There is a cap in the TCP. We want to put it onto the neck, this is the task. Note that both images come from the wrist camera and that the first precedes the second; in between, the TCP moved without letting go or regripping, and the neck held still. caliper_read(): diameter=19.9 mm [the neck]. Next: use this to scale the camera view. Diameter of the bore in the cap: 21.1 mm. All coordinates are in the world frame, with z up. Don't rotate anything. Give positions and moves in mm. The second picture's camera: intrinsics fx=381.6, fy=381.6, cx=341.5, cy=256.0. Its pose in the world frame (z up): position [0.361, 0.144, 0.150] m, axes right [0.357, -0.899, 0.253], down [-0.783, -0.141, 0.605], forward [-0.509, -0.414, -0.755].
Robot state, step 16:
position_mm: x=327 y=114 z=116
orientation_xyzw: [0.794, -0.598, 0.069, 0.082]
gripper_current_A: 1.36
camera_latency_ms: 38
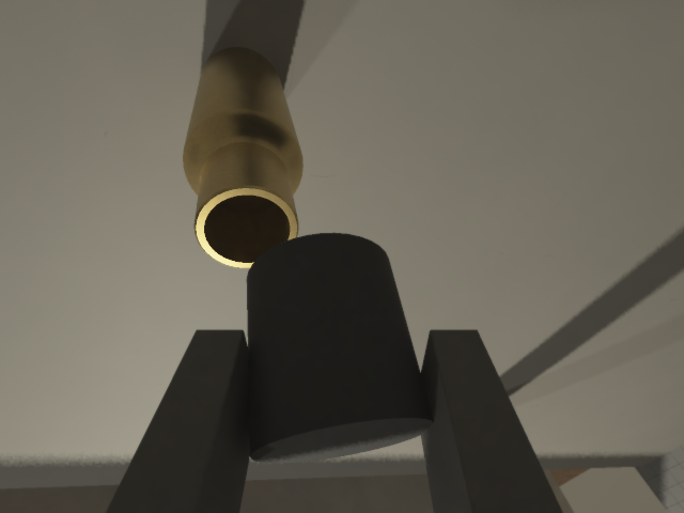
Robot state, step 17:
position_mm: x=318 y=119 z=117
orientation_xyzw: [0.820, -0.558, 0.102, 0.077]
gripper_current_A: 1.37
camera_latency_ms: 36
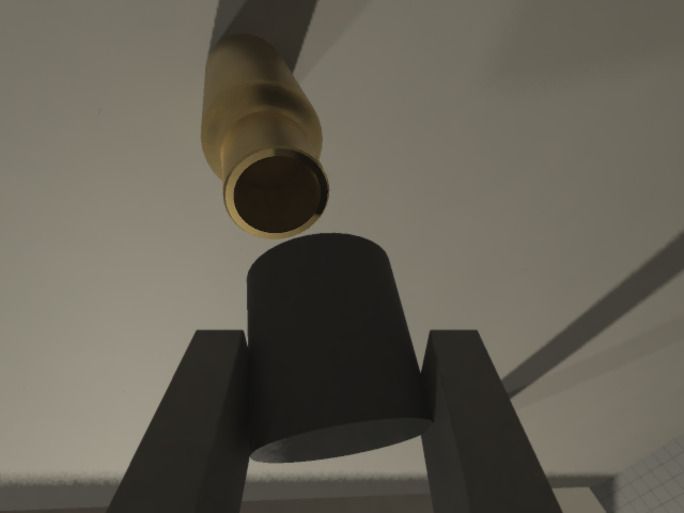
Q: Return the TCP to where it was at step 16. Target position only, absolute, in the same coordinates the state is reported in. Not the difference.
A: x=327 y=114 z=116
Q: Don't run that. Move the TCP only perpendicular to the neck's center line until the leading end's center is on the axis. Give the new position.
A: x=324 y=126 z=117
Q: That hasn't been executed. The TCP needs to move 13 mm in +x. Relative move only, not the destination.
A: x=13 y=0 z=0
